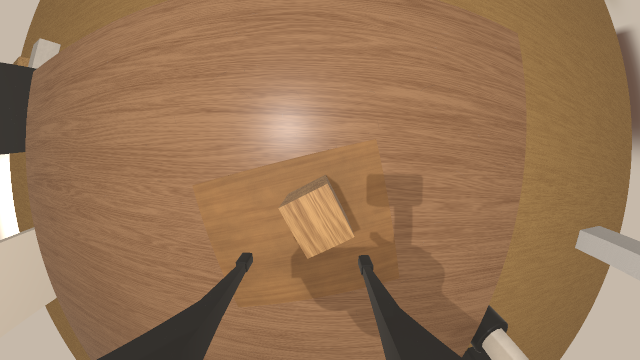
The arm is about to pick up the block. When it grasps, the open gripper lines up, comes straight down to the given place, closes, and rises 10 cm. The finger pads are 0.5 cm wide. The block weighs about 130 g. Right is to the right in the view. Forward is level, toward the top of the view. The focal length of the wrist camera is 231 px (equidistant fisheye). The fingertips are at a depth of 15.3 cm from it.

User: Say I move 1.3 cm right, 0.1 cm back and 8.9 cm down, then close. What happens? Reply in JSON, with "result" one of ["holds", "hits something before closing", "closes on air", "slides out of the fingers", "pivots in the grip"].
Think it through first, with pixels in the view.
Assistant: Open fingertips: (287, 221) and (357, 221)
Their height above the table: 5.0 cm
Way in: clear.
The fingers overlap it by 2.2 cm from their tips.
Width at the pads: 6.2 cm
Once gripped, the pads press on it about 25° from head-on.
Weight: about 130 g
Center of mass: (317, 212), 0.5 cm horizontally from the middle of where it's gripped
The pads can hold that.
Answer: {"result": "holds"}
